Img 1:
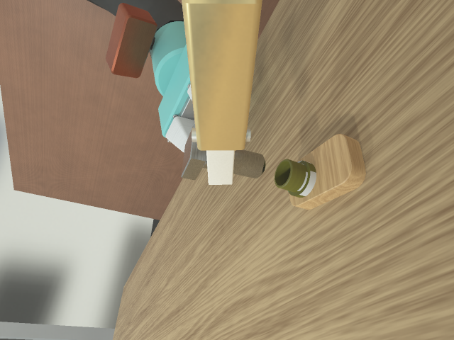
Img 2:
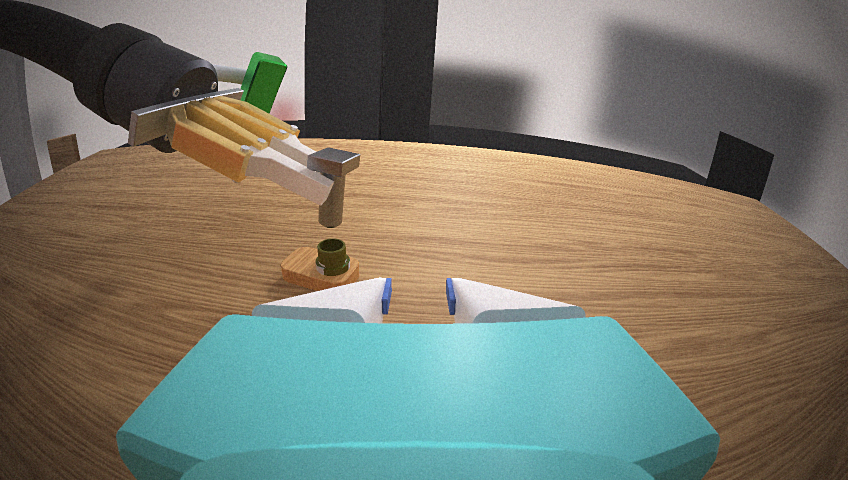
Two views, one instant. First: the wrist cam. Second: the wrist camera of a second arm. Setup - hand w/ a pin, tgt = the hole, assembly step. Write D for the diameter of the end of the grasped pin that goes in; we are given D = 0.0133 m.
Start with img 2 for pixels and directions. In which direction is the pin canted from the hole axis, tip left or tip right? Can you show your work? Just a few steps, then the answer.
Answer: Tip at (330, 224)
30 mm back along its center line: (333, 172)
If it were straight, that would be at (327, 172)
The difference has a component of 5.8 px right
At about 1.93 px/mm, that's 5.8 / 1.93 = 3.0 mm
Its tail end leans asin(3.0 / 30) = 6° that way, so its tip points left
=> Left
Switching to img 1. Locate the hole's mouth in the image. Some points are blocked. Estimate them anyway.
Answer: (282, 173)
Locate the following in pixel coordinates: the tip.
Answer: (261, 167)
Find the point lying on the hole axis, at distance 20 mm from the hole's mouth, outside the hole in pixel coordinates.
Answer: (250, 163)
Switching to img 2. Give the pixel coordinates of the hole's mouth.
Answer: (331, 245)
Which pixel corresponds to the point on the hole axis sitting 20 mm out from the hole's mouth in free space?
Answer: (329, 213)
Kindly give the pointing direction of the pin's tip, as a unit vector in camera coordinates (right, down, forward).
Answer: [-0.16, 0.87, 0.47]
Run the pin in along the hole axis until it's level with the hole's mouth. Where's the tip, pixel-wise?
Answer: (331, 244)
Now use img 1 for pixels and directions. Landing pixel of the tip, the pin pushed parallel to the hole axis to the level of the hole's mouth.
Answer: (282, 173)
